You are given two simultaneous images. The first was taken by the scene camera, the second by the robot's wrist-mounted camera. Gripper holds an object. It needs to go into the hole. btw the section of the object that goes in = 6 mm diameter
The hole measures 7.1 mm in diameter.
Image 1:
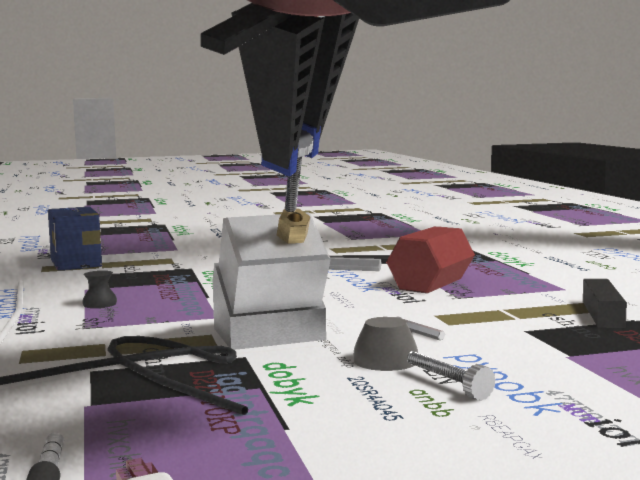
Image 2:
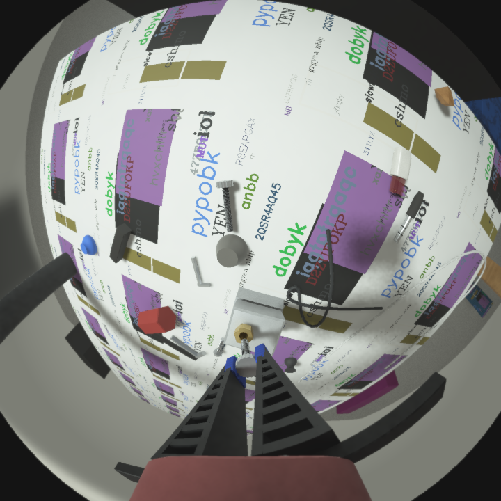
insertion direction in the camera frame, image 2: [0.03, 0.06, 1.00]
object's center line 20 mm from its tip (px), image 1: (293, 178)
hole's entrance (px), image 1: (295, 216)
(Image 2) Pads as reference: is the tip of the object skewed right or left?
left
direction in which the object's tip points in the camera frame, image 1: [-0.10, 0.70, 0.71]
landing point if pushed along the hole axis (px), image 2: (244, 340)
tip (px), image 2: (244, 341)
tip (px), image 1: (290, 208)
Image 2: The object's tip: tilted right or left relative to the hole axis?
left
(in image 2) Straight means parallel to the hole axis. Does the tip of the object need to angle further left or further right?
Further right
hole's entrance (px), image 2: (243, 336)
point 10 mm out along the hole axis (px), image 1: (297, 200)
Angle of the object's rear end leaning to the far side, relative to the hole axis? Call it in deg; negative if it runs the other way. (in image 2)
-6
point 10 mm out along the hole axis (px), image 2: (242, 341)
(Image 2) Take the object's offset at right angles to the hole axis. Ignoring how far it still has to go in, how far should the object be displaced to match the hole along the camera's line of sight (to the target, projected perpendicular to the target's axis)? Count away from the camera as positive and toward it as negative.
-3.3 mm
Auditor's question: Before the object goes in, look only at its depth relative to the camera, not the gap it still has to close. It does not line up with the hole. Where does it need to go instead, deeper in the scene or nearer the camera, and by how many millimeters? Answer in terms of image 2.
Nearer the camera, 3.3 mm
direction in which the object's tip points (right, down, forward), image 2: [-0.07, 0.14, 0.99]
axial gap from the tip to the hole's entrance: 2.8 mm
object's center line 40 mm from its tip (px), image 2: (247, 363)
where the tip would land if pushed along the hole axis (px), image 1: (289, 213)
